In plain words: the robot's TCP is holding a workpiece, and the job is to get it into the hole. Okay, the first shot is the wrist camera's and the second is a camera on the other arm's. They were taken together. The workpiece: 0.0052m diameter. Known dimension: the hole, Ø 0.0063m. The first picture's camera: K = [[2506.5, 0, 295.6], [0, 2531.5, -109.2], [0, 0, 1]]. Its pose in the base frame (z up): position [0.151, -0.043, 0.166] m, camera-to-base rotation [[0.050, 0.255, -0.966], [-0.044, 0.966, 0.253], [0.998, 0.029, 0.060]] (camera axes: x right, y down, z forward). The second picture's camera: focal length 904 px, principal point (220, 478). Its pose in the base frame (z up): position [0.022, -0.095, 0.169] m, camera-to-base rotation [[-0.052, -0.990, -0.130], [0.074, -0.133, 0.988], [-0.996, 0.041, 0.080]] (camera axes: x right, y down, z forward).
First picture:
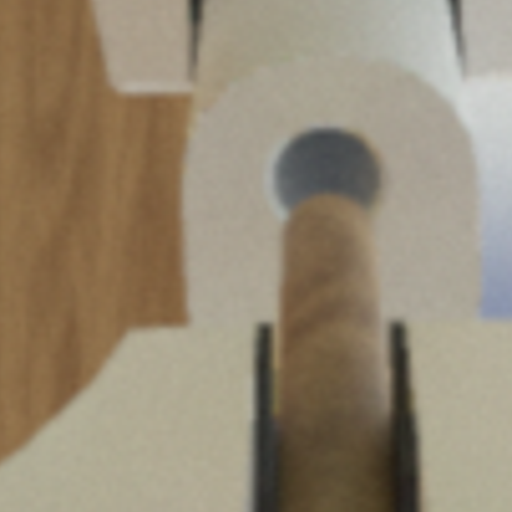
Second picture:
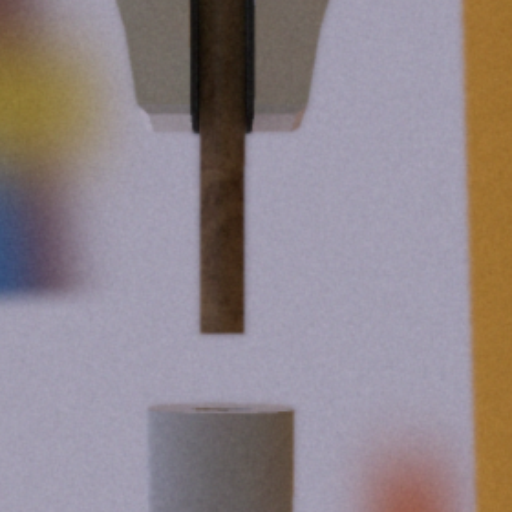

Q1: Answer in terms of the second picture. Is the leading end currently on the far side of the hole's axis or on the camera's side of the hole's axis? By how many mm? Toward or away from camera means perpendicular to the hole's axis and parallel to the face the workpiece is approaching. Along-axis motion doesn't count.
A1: 0.0 mm
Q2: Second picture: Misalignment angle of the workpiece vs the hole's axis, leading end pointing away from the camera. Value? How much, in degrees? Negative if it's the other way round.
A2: 0
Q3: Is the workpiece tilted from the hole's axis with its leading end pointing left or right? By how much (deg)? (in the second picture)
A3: 0°
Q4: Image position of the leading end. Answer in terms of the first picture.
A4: (328, 239)
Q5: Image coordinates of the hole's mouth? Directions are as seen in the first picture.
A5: (326, 181)
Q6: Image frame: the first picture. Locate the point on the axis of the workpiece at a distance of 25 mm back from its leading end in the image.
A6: (334, 457)
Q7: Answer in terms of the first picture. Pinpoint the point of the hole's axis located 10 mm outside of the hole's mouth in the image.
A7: (328, 249)
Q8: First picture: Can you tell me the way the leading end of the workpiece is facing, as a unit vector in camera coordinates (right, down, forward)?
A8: [0.00, -0.25, 0.97]
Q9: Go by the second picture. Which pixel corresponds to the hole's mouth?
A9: (222, 409)
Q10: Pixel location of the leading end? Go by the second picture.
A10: (222, 334)
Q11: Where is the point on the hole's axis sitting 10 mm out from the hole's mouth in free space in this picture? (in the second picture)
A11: (222, 321)
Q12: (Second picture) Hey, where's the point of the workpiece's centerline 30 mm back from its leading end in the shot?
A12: (222, 56)
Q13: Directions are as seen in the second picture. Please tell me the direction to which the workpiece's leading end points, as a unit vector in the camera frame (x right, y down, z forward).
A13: [0.00, 0.99, 0.13]
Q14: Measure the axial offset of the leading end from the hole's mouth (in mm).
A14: 8.5 mm
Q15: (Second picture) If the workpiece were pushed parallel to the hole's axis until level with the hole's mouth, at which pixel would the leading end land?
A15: (222, 409)
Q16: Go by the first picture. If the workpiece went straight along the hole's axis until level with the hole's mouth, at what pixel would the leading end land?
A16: (326, 181)
